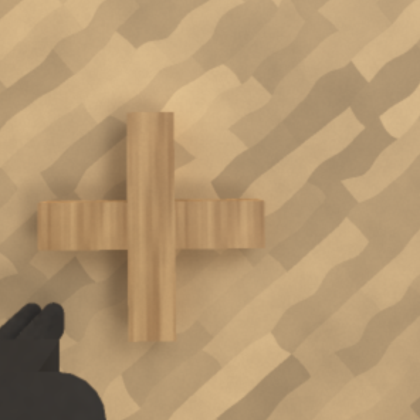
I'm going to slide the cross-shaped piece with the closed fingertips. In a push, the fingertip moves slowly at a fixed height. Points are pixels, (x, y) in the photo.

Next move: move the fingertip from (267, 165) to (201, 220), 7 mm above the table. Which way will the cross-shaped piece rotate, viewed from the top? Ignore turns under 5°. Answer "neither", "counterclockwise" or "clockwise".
clockwise
